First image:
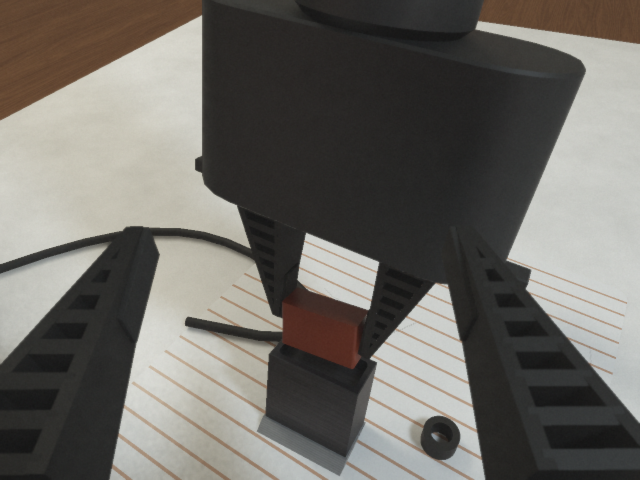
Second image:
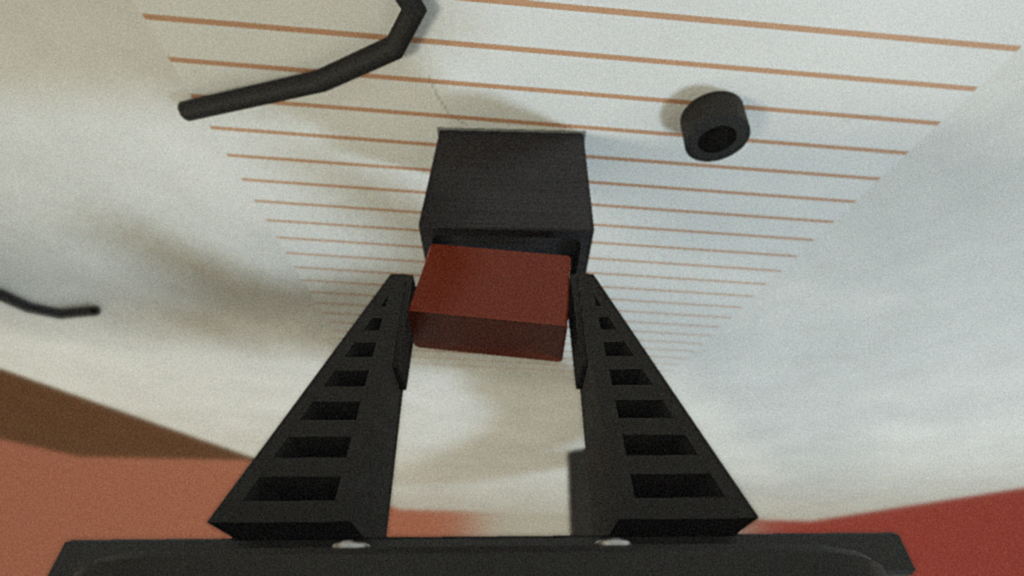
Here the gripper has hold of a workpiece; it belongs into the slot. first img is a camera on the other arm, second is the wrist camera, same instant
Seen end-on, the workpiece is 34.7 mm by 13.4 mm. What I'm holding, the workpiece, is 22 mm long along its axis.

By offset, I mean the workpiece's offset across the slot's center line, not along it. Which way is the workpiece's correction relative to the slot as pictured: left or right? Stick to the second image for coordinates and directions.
Right
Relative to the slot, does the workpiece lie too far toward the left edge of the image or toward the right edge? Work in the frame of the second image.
It lies too far toward the left edge.
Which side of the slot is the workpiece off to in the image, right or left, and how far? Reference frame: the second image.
Left, 1 mm
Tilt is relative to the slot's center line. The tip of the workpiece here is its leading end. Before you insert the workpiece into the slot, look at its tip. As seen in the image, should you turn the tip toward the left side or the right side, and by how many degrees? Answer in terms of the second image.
The left side, 5 degrees
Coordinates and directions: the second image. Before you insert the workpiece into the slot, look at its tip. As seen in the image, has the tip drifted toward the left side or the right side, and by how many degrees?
The right side, 5 degrees
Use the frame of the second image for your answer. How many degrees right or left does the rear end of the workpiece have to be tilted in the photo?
5° right.
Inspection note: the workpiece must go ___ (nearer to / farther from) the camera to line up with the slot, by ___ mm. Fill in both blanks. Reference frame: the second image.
Farther from, 1 mm
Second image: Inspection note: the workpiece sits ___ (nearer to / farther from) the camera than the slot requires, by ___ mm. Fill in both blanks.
Nearer to, 1 mm
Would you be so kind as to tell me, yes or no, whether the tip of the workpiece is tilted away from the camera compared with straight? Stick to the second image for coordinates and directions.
Yes
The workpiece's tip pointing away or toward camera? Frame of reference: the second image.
away
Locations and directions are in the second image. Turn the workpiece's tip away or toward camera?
toward
